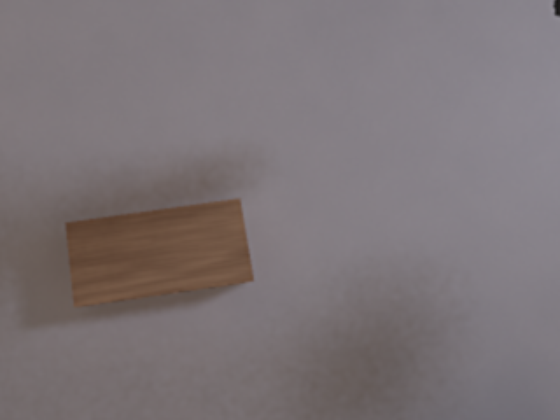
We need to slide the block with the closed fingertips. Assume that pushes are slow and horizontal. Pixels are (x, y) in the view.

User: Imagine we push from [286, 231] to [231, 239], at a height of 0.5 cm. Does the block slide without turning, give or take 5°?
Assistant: Yes.
